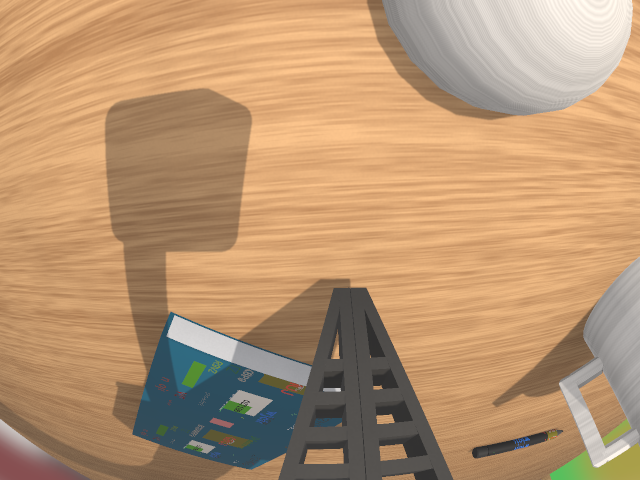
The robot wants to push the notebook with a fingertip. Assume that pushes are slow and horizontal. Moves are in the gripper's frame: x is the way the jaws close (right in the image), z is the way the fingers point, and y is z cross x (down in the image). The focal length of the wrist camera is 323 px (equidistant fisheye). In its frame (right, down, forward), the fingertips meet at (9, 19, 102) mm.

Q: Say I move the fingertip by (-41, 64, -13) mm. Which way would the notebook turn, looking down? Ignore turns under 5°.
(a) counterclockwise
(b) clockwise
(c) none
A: c

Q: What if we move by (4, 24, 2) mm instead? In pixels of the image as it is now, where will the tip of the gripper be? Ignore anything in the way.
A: (353, 327)
